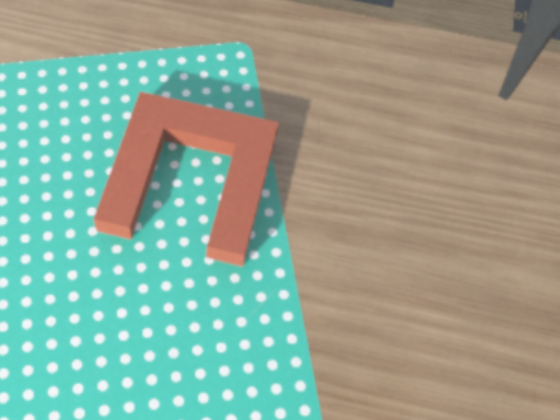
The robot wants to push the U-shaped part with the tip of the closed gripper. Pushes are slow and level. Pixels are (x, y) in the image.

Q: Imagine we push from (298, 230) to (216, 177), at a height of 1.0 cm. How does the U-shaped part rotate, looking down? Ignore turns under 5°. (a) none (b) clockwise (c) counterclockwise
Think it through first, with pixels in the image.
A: In the image, it goes mostly left.
The center of mass is at (192, 165).
The push's line passes through the center of mass.
Pushing left, through the center of mass, slides it with almost no turn.
Answer: a
